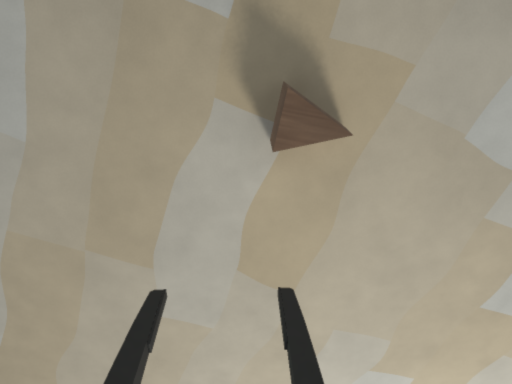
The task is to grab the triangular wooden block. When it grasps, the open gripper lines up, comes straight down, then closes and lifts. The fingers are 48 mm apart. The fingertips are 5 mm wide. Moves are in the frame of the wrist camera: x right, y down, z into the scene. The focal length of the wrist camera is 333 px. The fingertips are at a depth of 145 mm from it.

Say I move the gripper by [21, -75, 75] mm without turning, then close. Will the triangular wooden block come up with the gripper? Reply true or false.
false
